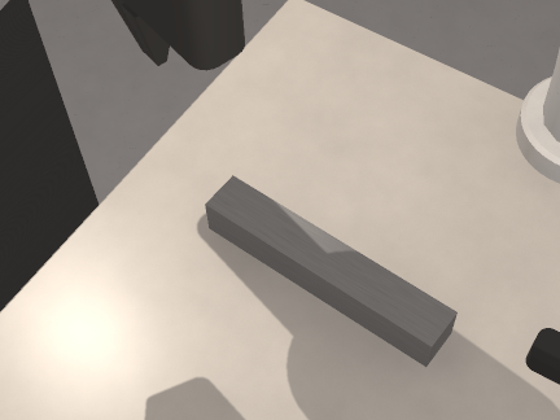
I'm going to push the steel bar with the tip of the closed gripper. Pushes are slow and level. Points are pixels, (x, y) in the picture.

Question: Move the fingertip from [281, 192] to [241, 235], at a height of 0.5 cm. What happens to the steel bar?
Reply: It slides, and turns counterclockwise by about 20° (seen from above).
